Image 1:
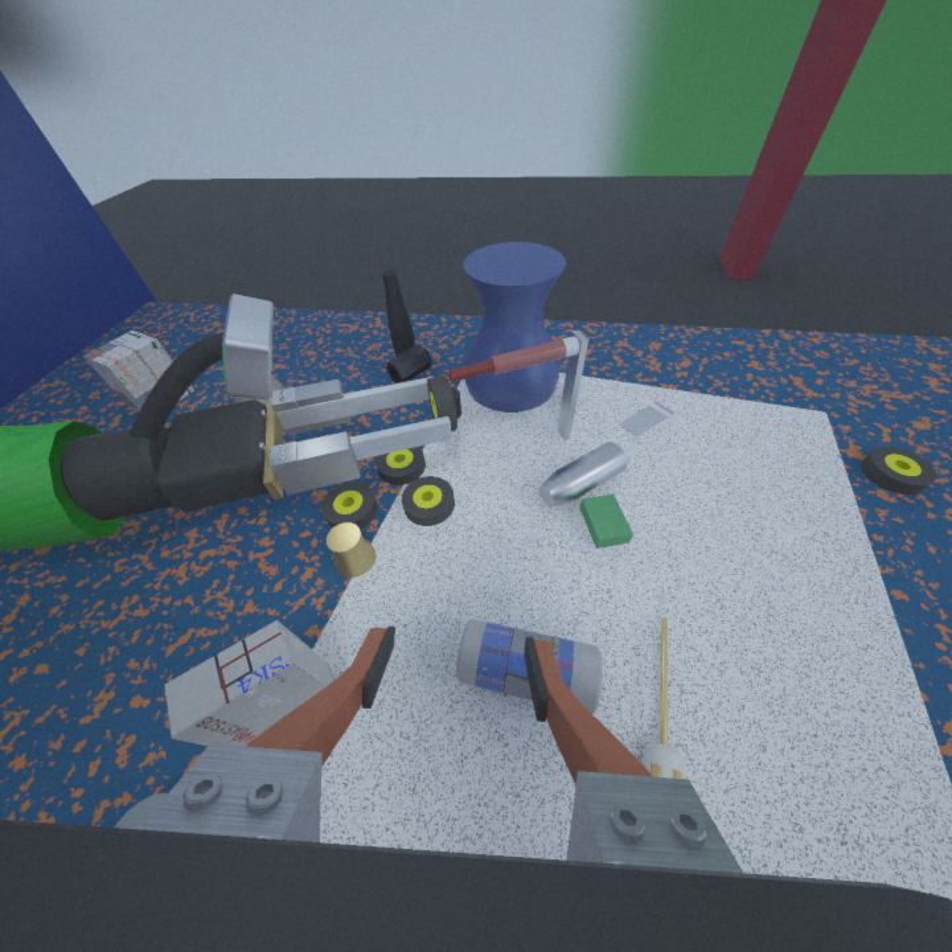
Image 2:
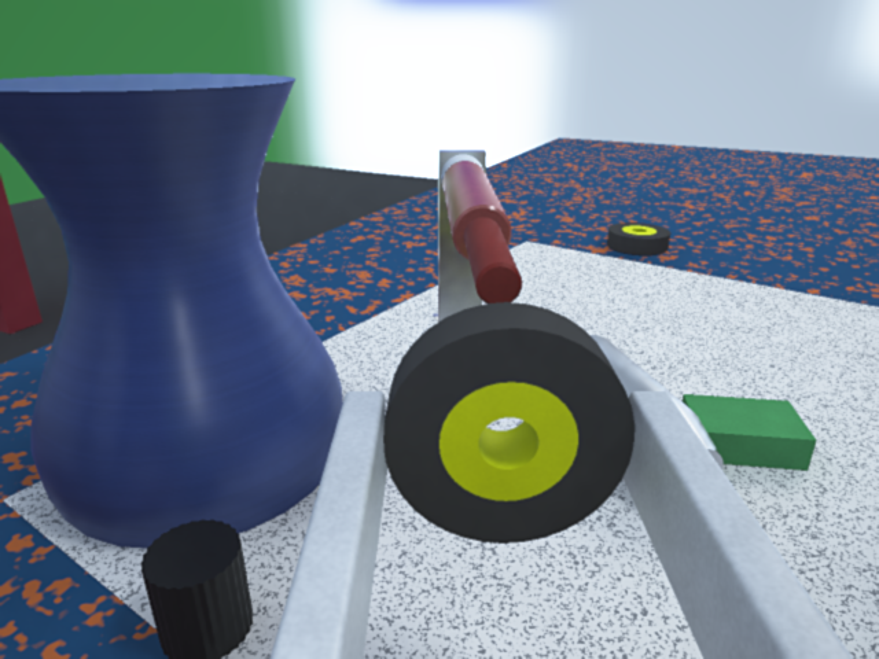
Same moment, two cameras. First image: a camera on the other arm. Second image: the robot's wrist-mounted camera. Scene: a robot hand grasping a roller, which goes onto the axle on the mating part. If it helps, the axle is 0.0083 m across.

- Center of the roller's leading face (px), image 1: (450,403)
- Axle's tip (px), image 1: (449,376)
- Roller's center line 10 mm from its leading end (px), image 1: (437,406)
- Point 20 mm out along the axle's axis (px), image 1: (423,383)
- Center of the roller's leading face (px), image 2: (501,407)
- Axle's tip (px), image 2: (499,285)
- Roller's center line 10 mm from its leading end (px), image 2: (507,436)
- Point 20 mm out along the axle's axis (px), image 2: (515,333)
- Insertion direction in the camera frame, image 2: [-0.03, -0.41, 0.91]
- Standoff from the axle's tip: 2.6 mm
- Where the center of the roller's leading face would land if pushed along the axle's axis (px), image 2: (500,400)
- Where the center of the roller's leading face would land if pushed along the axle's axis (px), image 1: (453,402)
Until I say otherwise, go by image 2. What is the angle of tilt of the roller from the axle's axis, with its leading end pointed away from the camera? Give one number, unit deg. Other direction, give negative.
2.2
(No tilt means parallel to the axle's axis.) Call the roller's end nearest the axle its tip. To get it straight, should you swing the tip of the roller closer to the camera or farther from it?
closer
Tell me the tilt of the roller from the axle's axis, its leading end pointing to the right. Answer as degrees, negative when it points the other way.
1.3
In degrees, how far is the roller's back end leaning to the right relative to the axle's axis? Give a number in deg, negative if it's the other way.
-1.3
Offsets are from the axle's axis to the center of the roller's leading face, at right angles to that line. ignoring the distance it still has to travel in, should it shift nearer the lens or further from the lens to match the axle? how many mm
nearer the lens, 22.7 mm
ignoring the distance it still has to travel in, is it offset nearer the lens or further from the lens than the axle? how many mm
further from the lens, 22.7 mm
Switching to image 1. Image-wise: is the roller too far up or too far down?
Too far down
